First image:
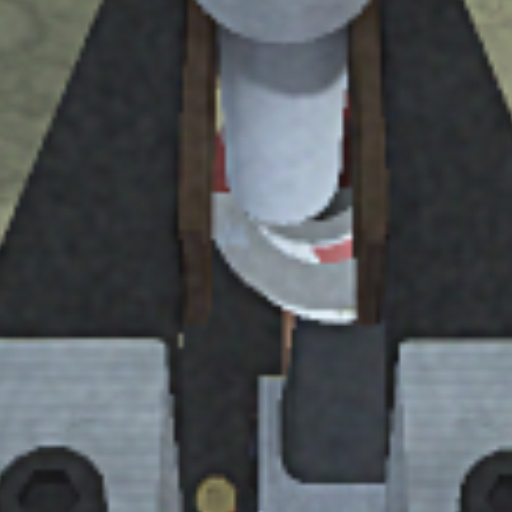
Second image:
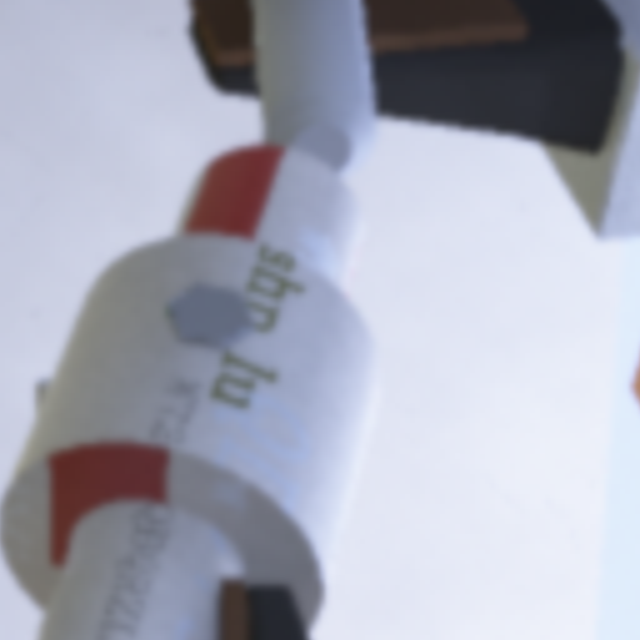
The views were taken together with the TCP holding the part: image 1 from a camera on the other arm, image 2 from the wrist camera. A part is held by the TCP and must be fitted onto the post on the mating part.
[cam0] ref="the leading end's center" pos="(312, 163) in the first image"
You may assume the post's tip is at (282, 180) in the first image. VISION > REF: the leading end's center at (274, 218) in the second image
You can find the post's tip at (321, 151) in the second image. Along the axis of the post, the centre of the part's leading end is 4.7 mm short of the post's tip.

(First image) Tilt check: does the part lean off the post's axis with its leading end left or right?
Left

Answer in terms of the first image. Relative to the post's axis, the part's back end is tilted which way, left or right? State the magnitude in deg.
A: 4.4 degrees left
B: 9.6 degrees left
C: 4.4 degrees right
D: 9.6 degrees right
C

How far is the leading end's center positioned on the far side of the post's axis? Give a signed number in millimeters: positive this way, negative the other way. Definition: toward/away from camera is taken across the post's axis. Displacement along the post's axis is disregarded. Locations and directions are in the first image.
3

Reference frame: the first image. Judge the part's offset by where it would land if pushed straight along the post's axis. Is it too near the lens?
No

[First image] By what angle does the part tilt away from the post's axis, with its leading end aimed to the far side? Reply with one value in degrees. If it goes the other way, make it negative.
-14.6
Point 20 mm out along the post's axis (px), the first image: (282, 272)
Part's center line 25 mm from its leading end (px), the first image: (331, 201)
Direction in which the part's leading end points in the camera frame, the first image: [-0.10, -0.26, -0.96]
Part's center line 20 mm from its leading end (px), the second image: (205, 424)
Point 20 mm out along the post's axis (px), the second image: (340, 337)
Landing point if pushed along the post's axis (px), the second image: (272, 177)
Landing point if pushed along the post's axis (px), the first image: (313, 138)

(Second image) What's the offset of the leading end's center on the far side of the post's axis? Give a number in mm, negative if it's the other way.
2

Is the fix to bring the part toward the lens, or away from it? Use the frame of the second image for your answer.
Toward the lens, 2 mm.
